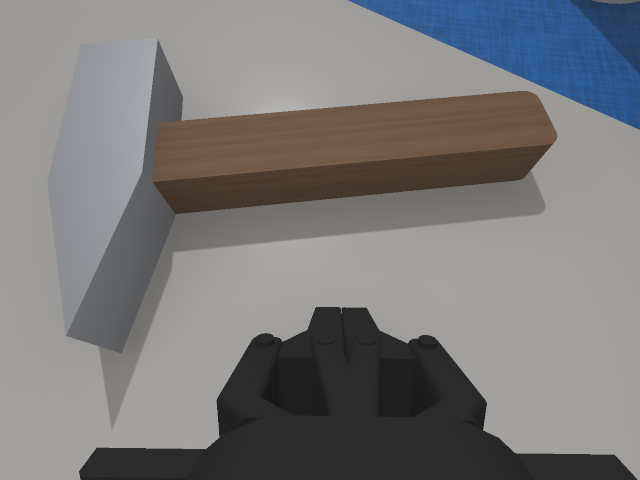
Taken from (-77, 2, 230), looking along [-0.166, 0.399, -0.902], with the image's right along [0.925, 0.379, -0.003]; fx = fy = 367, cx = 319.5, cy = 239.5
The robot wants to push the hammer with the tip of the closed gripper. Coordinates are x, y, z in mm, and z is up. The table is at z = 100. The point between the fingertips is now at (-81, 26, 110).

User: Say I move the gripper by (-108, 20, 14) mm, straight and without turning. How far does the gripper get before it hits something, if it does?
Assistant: About 57 mm

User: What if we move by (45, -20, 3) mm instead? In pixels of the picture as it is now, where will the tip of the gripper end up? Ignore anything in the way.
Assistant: (469, 463)
